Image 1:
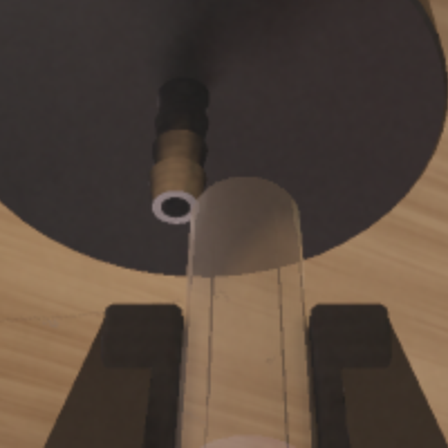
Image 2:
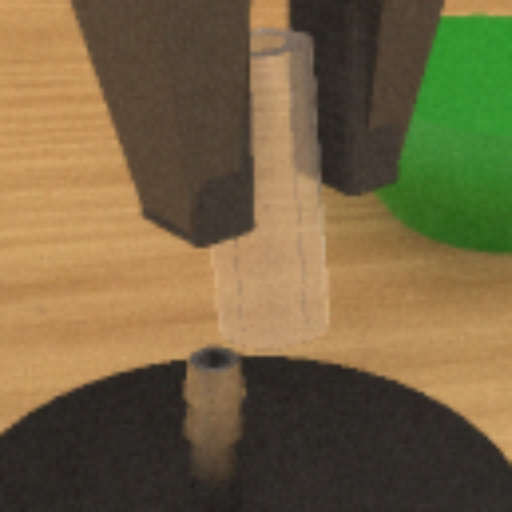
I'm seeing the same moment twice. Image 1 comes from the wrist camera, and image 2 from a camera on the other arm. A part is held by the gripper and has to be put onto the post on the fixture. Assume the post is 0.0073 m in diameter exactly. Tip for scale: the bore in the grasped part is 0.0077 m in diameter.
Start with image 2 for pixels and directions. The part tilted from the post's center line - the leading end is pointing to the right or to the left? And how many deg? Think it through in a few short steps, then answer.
Leading end at [274, 327]
30 mm back along its center line: [255, 79]
If it were straight, that would be at [279, 88]
The difference has a component of 23.2 px to the left
At about 9.1 px/mm, that's 23.2 / 9.1 = 2.5 mm
Its back end leans asin(2.5 / 30) = 5° that way, so its leading end points to the right
Answer: Right, 5 degrees
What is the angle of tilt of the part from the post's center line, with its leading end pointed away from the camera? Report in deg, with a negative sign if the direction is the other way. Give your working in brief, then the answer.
If it were straight, the part would be seen about 60° from end-on
It's seen about 66° from end-on
Its back end leans 66 - 60 = 6° further from the camera, so its leading end points nearer to the camera
Answer: -6
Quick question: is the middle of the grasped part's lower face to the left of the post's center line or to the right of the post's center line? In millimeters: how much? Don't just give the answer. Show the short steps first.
Leading end at [274, 327], post at [214, 359]
Gap along the axis ≈ 1.5 mm
Pushed straight on, it lands at [274, 337]
Its miss has a component of 59.7 px to the right
Scale that way ≈ 8.62 px/mm
Offset = 59.7 / 8.62 = 6.9 mm
Answer: Right, 6.9 mm
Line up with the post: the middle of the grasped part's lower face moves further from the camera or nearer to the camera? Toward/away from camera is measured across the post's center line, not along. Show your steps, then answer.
Image 2: leading end at [274, 327], post at [214, 359]
Image 1: leading end at [245, 218], post at [175, 207]
Let g be the gap along the axis, d the offset away from image 2's camera, and s the offset to the right in image 2
s ≈ 6.9 mm
In image 2 it looks 3.7 mm out along the axis: 0.85 g + 0.52 d - 0.01 s = 3.7
In image 1 it looks 0.9 mm out along the axis: 0.75 g - 0.56 d + 0.35 s = 0.9
Solving: g = 1.5 mm, d = 4.8 mm
Answer: Nearer
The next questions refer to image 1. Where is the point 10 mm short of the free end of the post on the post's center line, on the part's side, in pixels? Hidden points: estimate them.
[170, 277]
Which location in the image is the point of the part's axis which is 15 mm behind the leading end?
[245, 316]
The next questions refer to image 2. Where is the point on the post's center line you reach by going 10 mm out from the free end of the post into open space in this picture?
[214, 282]
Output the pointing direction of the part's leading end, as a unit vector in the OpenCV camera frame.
[0.04, 0.94, 0.35]
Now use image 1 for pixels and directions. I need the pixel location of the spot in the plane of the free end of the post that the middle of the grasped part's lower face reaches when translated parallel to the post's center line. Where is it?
[245, 209]
